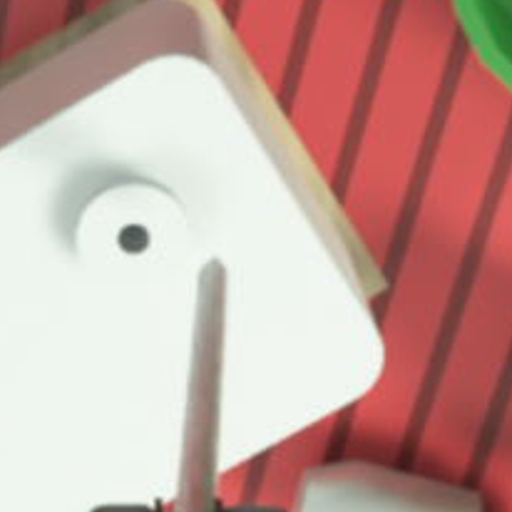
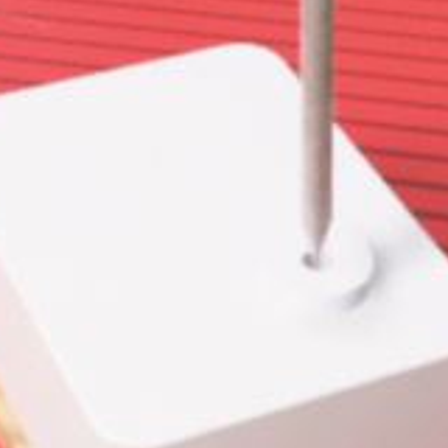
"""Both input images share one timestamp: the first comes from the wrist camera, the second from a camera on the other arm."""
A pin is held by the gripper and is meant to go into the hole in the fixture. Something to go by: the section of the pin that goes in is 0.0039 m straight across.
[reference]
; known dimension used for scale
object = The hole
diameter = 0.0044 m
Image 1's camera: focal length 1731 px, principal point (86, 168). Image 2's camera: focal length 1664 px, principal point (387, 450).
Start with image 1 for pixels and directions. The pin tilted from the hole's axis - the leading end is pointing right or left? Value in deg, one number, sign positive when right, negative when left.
5.3
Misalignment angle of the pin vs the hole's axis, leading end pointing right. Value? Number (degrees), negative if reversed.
5.3
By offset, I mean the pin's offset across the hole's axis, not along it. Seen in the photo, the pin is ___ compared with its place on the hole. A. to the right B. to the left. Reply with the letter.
A
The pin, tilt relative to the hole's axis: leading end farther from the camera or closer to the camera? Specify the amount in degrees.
Closer, 1.3 degrees
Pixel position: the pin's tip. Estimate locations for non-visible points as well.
(215, 257)
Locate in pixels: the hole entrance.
(133, 239)
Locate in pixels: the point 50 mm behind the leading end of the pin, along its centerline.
(199, 454)
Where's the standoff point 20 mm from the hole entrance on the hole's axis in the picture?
(136, 297)
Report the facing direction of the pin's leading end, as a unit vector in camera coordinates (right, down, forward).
[0.10, -0.34, 0.94]
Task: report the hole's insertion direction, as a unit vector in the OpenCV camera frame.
[0.01, -0.31, 0.95]
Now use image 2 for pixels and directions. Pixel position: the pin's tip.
(316, 259)
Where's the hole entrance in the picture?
(317, 260)
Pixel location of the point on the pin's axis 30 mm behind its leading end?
(317, 38)
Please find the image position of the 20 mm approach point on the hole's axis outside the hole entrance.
(322, 134)
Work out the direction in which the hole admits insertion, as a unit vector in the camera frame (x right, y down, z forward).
[-0.06, 0.70, 0.71]
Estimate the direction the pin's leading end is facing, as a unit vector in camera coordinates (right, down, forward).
[-0.03, 0.76, 0.65]
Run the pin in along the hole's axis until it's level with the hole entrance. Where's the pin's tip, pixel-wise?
(314, 309)
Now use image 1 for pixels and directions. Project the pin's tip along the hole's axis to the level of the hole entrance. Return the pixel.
(211, 234)
